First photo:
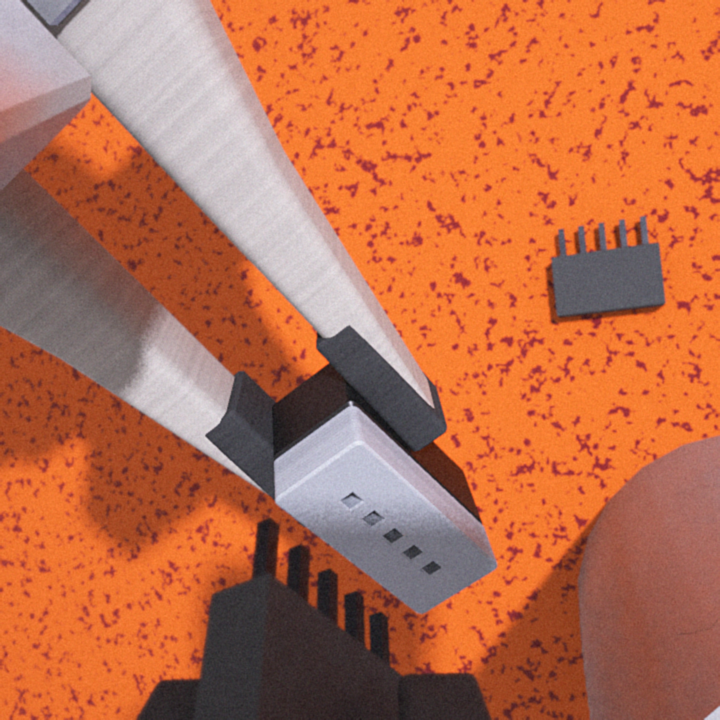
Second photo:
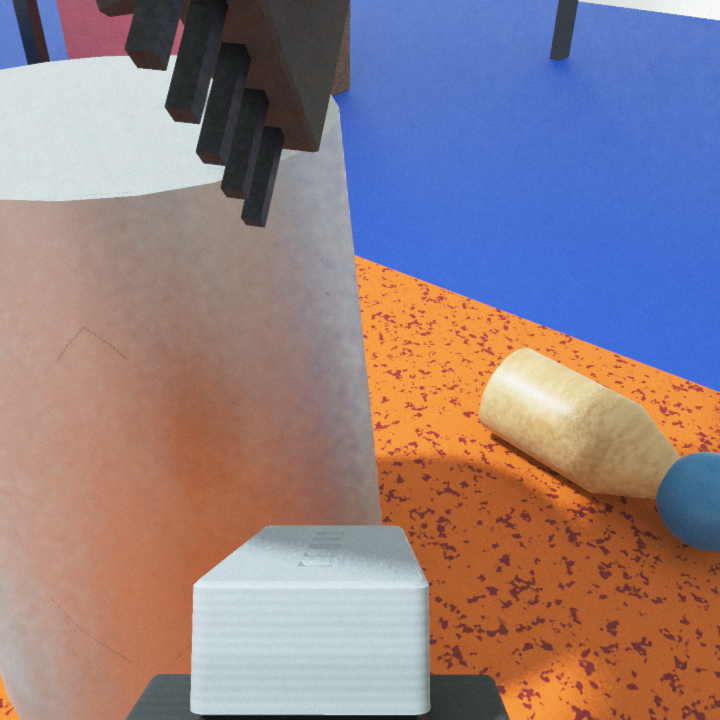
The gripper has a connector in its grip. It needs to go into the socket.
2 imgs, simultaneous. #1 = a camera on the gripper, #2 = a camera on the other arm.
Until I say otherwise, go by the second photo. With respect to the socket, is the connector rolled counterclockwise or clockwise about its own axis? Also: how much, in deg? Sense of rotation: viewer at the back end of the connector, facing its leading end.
6° clockwise

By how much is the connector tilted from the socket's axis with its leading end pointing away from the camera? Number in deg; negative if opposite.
-2

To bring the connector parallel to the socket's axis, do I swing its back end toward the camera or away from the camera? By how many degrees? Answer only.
2° toward

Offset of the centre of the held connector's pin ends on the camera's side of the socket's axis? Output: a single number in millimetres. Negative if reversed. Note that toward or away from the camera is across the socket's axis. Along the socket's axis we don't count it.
25
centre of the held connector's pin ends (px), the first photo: (327, 573)
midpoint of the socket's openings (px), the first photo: (393, 537)
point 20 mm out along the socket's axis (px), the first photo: (418, 651)
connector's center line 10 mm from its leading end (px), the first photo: (326, 670)
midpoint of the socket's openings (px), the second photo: (324, 546)
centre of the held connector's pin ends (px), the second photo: (211, 159)
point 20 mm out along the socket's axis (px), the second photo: (325, 331)
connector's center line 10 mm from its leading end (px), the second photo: (244, 15)
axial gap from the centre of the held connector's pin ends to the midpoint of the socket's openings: 27 mm
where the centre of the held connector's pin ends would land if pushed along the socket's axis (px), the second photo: (200, 606)
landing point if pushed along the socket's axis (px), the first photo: (310, 417)
